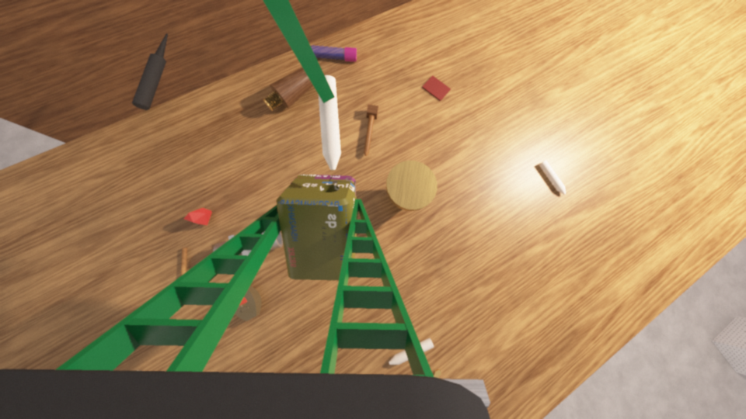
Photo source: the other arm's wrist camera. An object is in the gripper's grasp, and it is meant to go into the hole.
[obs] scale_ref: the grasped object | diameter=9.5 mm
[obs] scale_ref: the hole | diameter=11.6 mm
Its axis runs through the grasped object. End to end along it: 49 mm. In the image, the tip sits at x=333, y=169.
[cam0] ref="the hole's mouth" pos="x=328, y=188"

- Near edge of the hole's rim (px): x=329, y=192
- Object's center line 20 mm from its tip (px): x=330, y=132
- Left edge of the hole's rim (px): x=318, y=188
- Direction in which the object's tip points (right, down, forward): [0.08, 1.00, -0.01]
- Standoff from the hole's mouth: 11 mm
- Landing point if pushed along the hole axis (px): x=333, y=189
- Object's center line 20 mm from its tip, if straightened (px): x=331, y=132
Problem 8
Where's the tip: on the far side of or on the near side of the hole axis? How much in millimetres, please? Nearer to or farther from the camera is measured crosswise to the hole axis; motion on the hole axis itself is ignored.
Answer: 2 mm to the near side
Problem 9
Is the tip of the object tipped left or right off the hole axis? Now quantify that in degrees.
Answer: 1° right
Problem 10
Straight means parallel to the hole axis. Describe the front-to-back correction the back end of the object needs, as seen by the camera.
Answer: Leaning toward the camera
